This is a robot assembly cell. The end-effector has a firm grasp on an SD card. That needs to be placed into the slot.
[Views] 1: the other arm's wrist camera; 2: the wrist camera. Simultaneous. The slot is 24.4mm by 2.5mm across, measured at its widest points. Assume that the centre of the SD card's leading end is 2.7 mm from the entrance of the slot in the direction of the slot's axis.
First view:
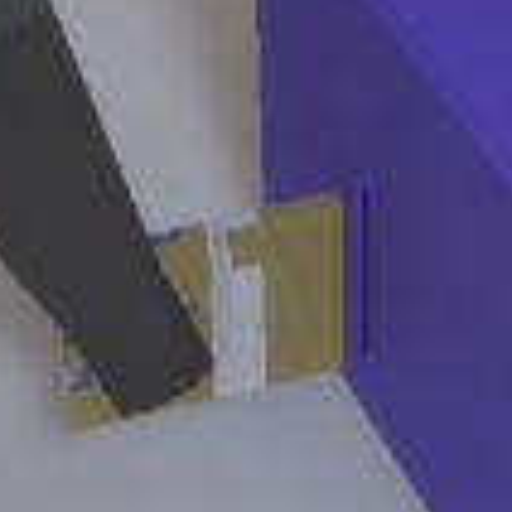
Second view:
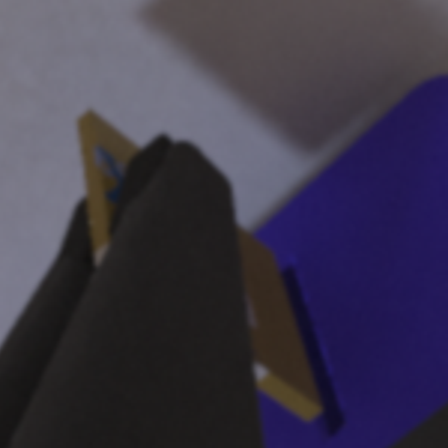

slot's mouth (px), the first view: (362, 274)
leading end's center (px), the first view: (340, 281)
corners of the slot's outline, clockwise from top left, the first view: (357, 181), (366, 194), (366, 362), (358, 349)
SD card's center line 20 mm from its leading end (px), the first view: (166, 323)
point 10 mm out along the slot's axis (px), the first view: (278, 298)
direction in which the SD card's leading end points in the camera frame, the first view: [0.97, -0.23, 0.11]
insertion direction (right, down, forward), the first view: [0.95, -0.28, 0.16]
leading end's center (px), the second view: (290, 331)
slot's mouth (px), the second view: (306, 341)
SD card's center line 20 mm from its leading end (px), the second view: (172, 243)
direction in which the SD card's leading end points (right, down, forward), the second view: [0.61, 0.62, 0.49]
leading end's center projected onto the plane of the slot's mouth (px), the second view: (306, 340)
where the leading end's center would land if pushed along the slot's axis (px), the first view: (362, 275)
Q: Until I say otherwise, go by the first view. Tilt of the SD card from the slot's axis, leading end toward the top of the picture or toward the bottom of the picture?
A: down
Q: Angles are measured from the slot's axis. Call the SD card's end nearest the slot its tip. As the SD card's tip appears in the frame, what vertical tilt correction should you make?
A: Tip tilted up
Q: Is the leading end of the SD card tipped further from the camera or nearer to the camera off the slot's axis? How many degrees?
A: 3.1° nearer
